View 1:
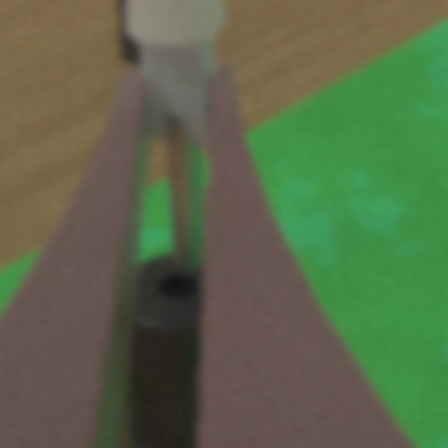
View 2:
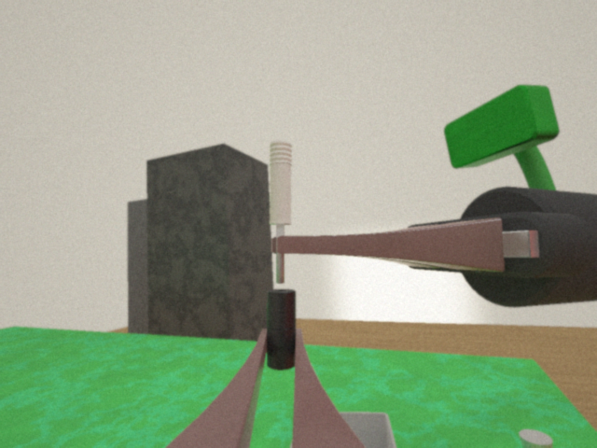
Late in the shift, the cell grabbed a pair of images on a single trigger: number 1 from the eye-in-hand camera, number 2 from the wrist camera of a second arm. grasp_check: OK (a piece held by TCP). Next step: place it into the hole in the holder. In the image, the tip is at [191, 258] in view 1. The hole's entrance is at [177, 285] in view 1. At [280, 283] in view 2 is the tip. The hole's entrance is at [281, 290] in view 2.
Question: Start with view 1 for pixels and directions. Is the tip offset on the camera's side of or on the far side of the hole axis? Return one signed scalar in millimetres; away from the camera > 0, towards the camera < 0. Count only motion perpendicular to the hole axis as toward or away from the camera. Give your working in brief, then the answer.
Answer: View 1: tip at [191, 258], hole at [177, 285]
View 2: tip at [280, 283], hole at [281, 290]
Let g be the gap along the axis, d the offset away from view 1's camera, and s the offset to the right in view 1
s ≈ 1.7 mm
In view 1 it looks 2.5 mm out along the axis: 0.82 g + 0.57 d = 2.5
In view 2 it looks -0.6 mm across the axis (right is positive): -0.94 d - 0.35 s = -0.6
Solving: g = 3.0 mm, d = 0.0 mm
Answer: 0.0
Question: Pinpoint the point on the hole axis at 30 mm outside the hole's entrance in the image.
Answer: [158, 25]
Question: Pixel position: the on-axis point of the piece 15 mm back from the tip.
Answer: [182, 129]
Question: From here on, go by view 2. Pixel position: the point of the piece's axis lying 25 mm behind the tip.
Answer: [280, 228]
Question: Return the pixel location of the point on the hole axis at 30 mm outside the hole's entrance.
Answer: [281, 224]
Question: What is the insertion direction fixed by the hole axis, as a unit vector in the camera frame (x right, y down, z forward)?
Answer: [0.00, 1.00, -0.08]
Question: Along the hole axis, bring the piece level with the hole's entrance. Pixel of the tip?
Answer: [280, 290]
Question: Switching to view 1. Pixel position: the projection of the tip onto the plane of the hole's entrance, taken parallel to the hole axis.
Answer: [193, 284]
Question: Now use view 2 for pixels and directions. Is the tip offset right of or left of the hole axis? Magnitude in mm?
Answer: 0.6 mm left
